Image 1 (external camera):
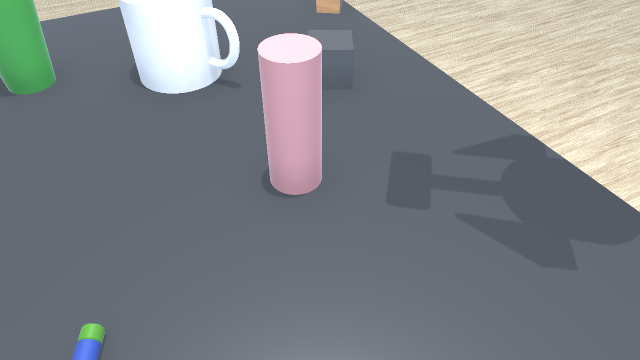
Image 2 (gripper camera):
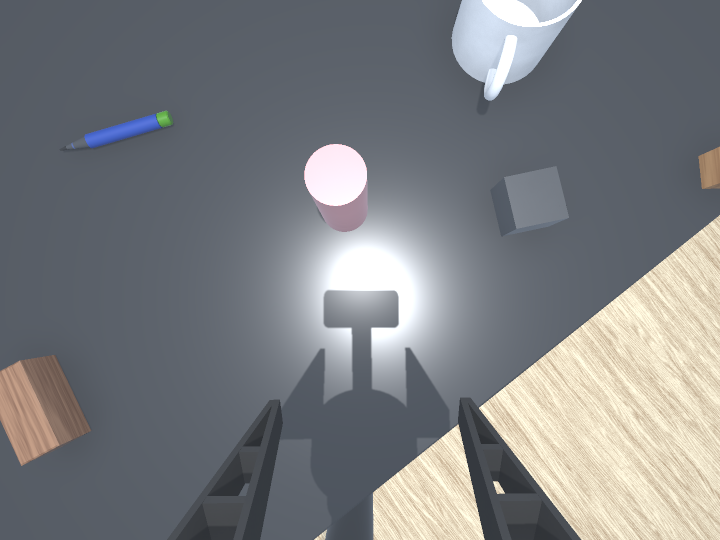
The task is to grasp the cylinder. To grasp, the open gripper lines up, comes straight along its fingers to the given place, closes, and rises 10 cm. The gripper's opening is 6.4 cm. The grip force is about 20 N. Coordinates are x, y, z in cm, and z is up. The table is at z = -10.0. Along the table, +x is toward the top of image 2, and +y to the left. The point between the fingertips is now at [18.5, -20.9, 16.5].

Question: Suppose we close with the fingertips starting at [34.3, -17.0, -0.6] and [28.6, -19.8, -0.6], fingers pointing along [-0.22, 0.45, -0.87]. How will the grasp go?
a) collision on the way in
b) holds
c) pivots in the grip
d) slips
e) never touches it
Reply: b
